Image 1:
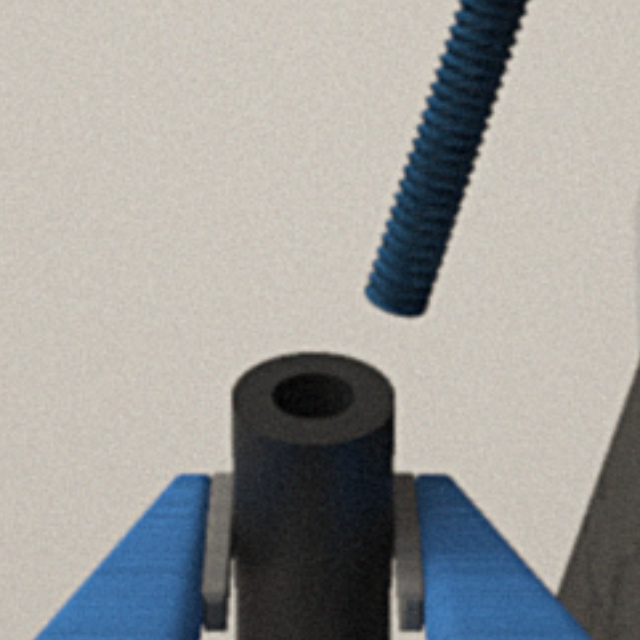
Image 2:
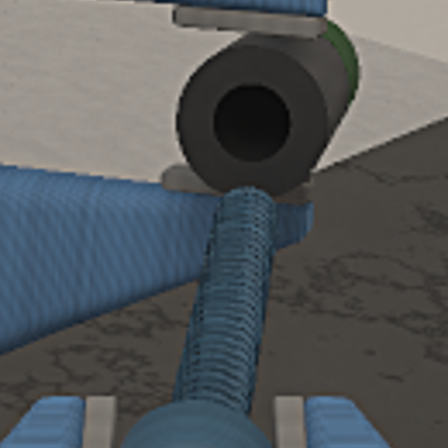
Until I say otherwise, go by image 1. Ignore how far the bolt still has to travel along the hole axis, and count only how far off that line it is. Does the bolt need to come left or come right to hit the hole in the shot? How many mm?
Left, 7 mm

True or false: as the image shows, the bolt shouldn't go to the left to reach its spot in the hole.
False

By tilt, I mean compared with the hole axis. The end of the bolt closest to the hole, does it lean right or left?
It leans left.

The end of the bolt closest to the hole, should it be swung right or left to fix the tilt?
It should be swung right.

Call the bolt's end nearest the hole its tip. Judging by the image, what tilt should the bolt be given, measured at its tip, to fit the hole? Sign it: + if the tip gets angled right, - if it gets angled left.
16°

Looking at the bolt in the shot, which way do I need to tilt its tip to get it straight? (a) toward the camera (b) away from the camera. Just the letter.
b

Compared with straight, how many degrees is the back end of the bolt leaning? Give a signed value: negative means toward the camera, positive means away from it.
+4°

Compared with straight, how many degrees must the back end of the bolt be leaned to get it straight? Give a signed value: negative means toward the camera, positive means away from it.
-4°

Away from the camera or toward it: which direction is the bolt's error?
Away from the camera.
